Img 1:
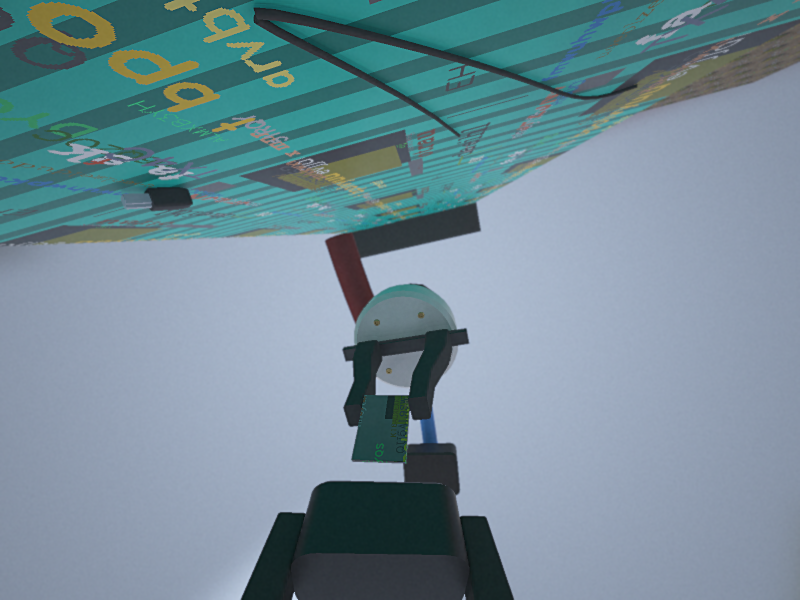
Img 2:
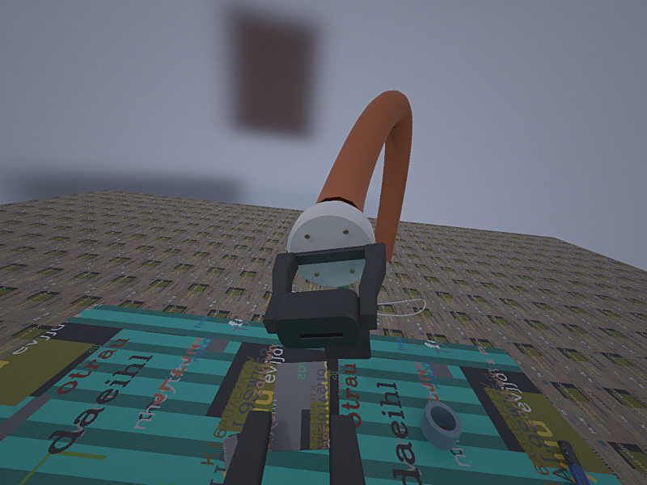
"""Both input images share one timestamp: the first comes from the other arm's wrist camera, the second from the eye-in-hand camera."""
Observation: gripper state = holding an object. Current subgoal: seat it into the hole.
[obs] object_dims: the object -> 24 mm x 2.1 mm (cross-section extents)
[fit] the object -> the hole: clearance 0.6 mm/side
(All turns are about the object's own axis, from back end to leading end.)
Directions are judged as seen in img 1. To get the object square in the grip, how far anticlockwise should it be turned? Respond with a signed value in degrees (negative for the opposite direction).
+7
